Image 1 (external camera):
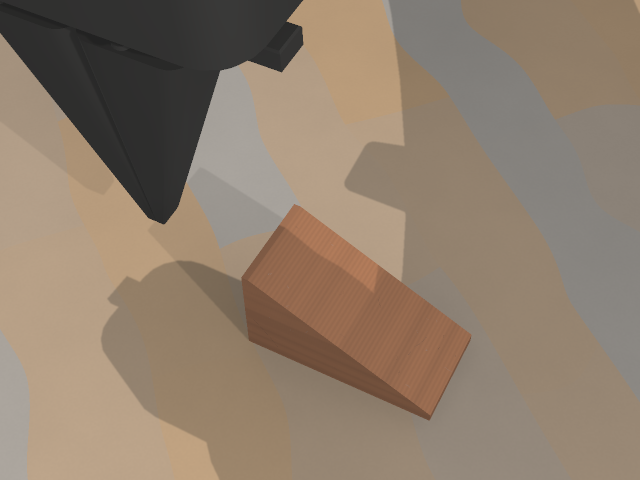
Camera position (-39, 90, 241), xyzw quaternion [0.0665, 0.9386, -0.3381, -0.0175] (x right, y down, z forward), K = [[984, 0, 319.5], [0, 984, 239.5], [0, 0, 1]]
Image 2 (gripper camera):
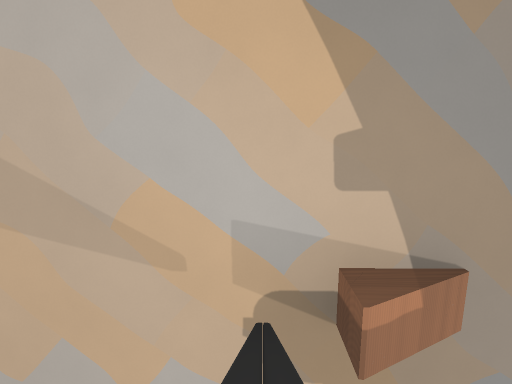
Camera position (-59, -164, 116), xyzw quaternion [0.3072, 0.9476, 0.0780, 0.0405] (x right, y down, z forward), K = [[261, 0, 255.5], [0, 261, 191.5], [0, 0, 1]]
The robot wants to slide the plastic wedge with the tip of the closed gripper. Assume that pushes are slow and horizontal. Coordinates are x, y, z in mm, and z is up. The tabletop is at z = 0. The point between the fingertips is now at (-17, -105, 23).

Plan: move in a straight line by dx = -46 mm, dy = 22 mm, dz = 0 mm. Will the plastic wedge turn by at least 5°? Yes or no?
Yes

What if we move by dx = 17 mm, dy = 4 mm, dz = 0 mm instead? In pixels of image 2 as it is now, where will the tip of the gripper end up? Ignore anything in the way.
(233, 357)
